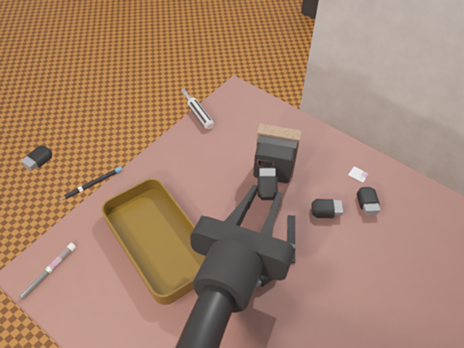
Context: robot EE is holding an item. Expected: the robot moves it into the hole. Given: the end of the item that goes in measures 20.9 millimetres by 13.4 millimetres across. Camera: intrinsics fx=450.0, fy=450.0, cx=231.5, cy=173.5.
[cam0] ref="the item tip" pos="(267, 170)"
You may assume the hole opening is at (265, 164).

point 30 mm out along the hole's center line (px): (261, 181)
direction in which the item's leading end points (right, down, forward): [0.02, -0.90, 0.44]
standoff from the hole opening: 10.1 mm
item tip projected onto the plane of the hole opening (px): (268, 165)
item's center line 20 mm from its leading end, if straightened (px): (264, 181)
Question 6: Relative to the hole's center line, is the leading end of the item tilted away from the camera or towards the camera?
towards
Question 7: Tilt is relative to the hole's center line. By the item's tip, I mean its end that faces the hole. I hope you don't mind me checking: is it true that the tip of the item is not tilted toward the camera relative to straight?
No
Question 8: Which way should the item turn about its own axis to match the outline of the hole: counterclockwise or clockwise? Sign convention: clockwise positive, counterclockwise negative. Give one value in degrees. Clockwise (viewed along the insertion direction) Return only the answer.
2
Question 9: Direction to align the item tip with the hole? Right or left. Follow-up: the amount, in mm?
4.7 mm left
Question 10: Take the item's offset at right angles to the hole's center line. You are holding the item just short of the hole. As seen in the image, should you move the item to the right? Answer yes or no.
No
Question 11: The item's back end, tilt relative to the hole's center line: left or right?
right
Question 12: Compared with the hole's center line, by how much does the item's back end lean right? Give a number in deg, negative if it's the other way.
12
